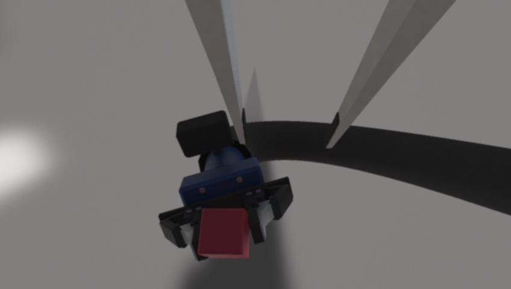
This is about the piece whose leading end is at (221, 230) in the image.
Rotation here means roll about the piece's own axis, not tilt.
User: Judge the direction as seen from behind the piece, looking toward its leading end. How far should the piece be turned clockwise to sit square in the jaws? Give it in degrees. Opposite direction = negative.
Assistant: 16.3
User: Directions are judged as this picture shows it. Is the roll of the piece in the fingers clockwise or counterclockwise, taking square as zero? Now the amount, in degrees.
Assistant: 16.3° clockwise
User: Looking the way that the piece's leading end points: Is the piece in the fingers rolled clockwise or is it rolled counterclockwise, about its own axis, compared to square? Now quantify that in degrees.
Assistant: 16.3° counterclockwise
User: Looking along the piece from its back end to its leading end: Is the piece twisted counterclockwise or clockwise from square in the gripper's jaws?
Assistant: counterclockwise
